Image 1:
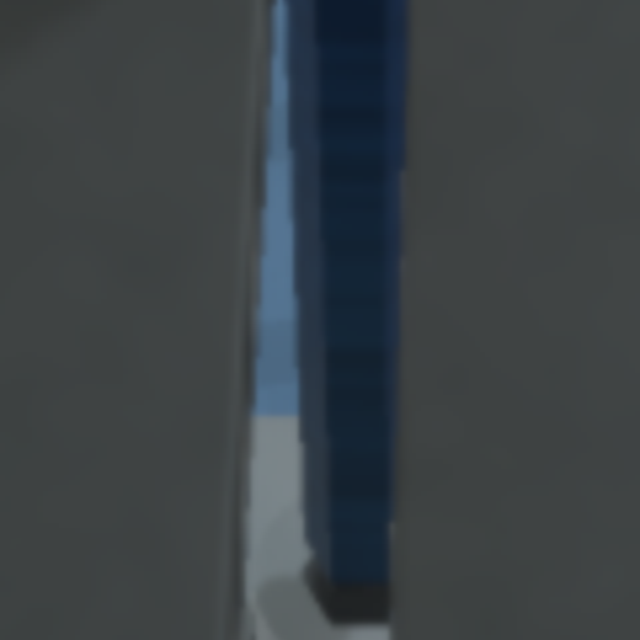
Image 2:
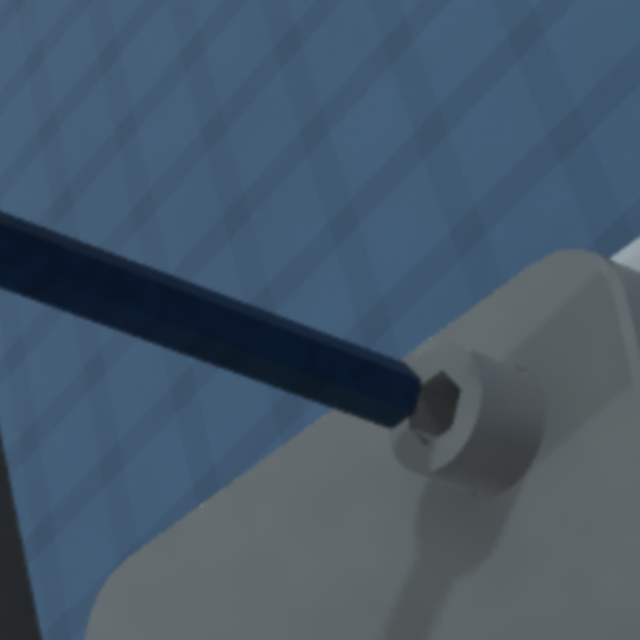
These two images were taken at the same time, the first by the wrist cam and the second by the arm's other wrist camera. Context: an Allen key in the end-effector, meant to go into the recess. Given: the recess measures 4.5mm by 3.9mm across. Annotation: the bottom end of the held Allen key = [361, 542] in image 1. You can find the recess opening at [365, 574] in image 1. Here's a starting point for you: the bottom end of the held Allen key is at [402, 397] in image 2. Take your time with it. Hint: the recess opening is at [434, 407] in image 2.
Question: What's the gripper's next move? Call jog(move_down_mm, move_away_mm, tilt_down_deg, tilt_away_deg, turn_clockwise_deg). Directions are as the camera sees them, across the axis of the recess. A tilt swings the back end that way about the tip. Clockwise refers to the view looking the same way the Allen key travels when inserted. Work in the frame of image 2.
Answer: jog(-0.1, -0.1, 0, 0, 0)
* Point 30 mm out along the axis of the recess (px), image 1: [364, 57]
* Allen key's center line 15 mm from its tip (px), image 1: [357, 300]
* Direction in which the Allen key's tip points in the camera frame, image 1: [0.00, 0.63, 0.78]
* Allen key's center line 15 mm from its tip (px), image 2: [183, 317]
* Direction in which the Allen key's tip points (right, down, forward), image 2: [0.87, 0.32, 0.36]
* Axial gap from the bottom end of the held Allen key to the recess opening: 2.2 mm
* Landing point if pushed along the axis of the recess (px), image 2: [432, 408]
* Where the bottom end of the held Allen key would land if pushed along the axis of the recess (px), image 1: [361, 574]
